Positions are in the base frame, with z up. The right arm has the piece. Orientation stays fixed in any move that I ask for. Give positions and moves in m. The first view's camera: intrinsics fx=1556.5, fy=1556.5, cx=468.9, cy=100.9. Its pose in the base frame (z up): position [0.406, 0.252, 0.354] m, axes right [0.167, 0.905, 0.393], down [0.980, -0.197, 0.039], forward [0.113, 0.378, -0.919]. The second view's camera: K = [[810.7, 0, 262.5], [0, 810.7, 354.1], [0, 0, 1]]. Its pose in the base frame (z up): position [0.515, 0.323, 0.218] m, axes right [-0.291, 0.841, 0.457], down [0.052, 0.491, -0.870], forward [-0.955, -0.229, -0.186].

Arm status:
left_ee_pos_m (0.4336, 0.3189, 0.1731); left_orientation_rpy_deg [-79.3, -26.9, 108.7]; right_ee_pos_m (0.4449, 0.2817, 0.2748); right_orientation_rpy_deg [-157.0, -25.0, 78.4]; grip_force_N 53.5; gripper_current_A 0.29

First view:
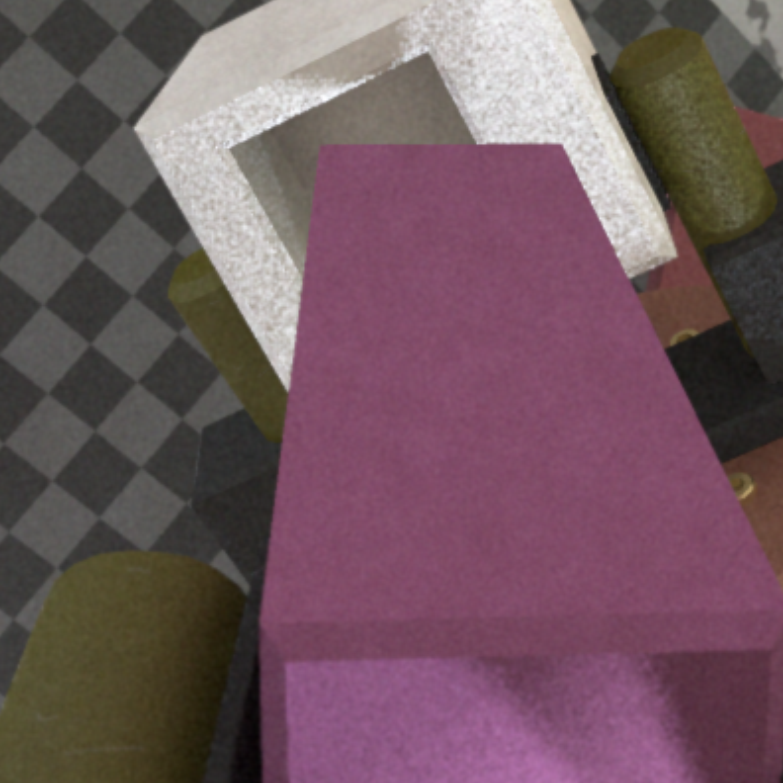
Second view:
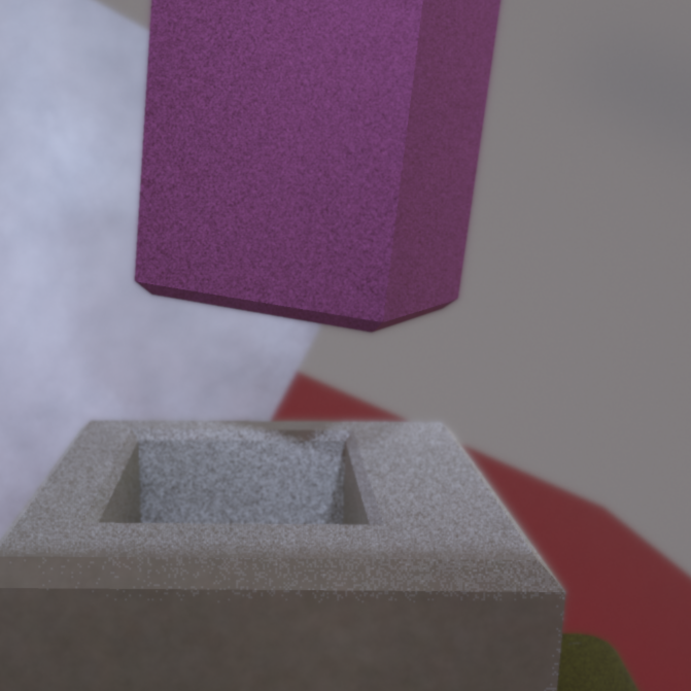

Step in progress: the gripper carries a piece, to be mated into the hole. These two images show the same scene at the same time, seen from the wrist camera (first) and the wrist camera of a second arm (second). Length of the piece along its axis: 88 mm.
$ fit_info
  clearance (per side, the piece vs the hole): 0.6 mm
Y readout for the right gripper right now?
0.2817 m
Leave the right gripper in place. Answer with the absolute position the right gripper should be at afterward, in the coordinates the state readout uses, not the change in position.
(0.4449, 0.2817, 0.2748)
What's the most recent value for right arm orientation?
[-157.0, -25.0, 78.4]
